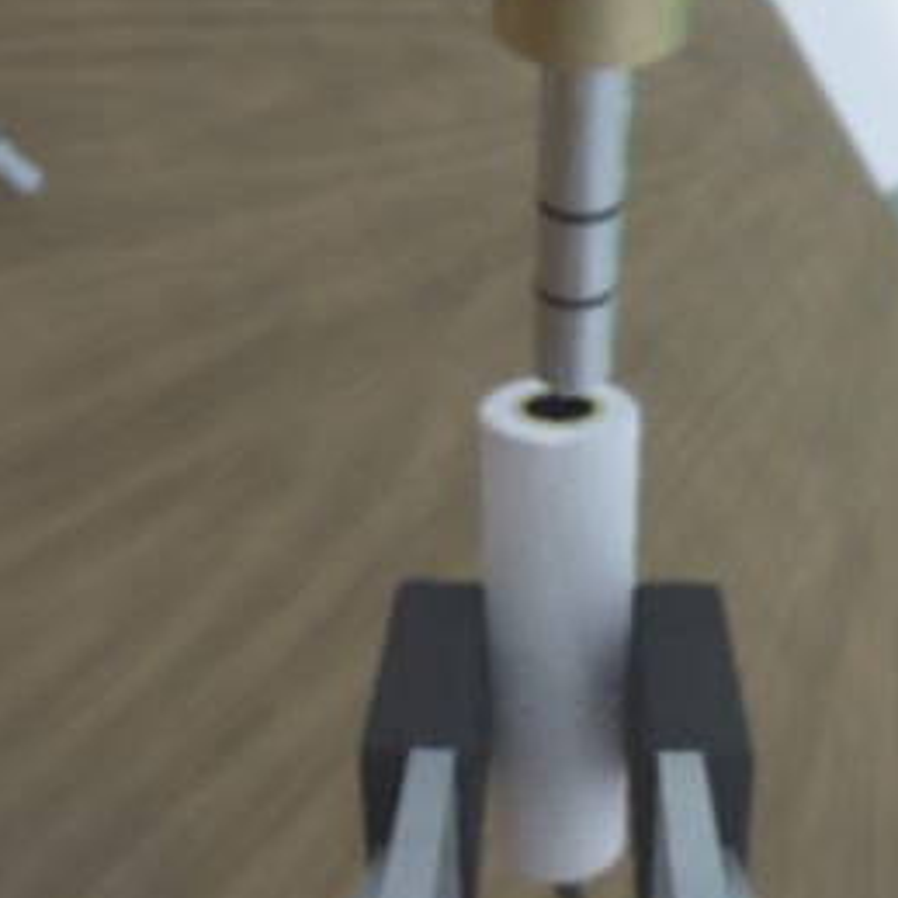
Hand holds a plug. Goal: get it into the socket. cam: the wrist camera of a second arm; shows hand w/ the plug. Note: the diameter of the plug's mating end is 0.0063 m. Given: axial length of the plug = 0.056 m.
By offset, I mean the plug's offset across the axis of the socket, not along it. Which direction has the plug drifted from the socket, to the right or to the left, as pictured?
It has drifted to the right.
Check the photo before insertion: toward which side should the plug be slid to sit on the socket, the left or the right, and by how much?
The left, 1 mm
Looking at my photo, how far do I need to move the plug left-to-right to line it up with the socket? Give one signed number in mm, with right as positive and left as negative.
-1 mm
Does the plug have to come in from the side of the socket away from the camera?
No
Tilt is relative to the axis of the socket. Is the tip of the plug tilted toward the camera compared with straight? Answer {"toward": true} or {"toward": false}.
{"toward": false}
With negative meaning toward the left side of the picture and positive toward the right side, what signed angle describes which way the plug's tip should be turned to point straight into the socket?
+2°
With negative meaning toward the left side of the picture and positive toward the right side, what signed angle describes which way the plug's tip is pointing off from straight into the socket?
-2°
